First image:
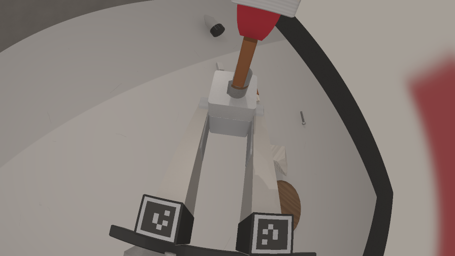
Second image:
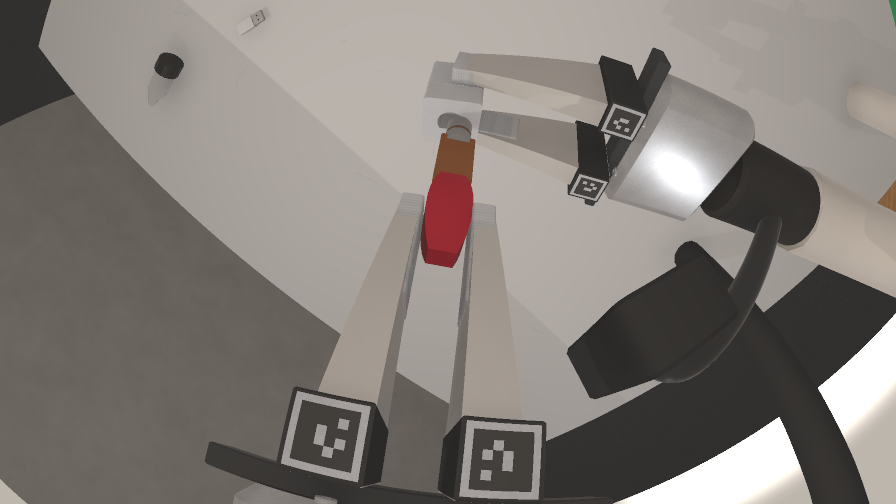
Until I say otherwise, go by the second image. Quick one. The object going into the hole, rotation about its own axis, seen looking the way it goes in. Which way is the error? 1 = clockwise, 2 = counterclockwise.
1
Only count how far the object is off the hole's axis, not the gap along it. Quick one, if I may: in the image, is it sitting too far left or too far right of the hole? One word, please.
right
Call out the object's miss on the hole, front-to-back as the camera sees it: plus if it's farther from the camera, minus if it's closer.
-1.3 mm
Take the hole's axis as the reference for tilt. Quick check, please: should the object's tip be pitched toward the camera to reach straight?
Yes
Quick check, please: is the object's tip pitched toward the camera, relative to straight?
No
